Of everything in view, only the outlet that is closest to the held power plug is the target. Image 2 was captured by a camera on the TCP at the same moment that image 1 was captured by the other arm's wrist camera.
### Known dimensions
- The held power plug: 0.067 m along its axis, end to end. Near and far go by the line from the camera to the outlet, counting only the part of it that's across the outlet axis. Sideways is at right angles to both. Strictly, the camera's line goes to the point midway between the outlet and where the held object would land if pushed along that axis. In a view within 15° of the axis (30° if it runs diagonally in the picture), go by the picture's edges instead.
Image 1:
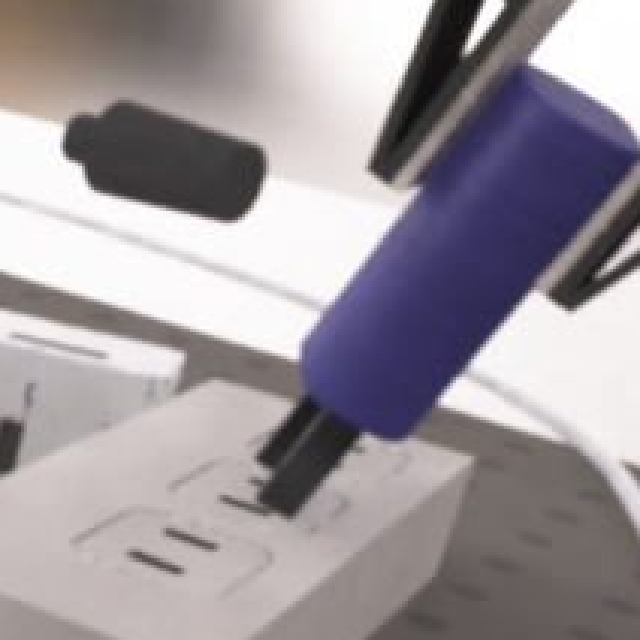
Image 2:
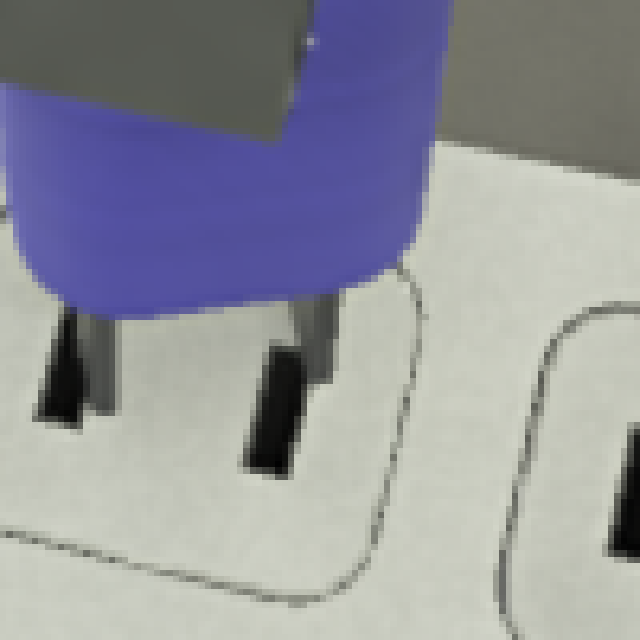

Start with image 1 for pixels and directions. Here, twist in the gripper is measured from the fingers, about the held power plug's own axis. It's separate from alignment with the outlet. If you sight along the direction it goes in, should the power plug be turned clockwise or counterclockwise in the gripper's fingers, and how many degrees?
Clockwise, 25 degrees
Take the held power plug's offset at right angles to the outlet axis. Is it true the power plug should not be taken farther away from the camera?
No
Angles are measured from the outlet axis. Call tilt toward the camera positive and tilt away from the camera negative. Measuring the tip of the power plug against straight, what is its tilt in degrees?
-7°
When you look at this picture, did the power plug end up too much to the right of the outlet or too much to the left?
right
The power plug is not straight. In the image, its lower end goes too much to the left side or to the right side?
left
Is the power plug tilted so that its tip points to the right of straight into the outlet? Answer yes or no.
no
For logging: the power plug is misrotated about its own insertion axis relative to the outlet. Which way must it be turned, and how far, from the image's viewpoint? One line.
clockwise 25 degrees
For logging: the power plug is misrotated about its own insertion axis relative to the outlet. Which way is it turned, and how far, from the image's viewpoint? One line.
counterclockwise 25 degrees
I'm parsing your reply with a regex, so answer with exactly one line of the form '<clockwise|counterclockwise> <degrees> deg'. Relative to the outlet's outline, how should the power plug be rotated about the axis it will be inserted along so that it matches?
clockwise 25 deg
